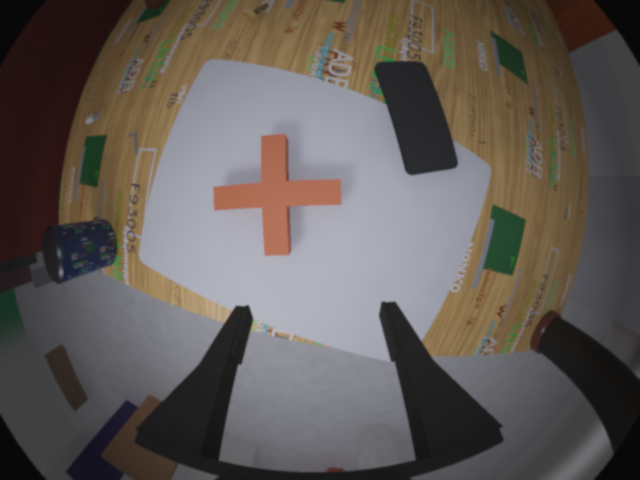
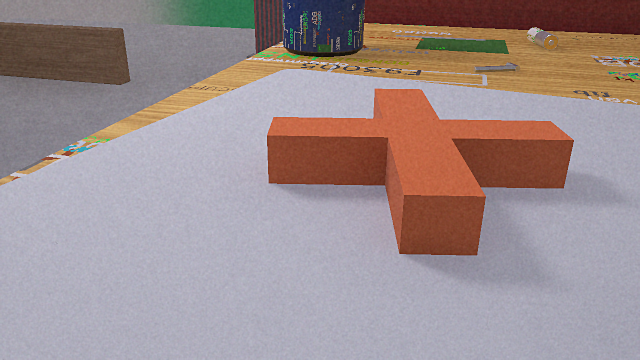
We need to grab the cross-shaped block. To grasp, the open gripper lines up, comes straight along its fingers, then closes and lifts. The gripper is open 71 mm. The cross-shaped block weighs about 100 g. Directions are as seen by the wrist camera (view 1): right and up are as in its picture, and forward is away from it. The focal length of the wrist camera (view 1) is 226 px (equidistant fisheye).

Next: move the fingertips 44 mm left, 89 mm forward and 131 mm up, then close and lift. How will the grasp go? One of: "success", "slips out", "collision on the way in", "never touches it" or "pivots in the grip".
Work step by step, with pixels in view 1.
Open fingertips: (238, 149) and (308, 143)
Their height above the table: 18 mm
Way in: clear.
The fingers overlap it by 5 mm from their tips.
Width at the pads: 24 mm
Once gripped, the pads press on it head-on.
Weight: about 100 g
Center of mass: (275, 194)
The pads can hold that.
Answer: success

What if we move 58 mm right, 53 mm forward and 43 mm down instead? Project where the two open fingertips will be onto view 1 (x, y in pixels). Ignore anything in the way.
(344, 342) and (424, 333)

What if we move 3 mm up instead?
(251, 306) and (380, 303)
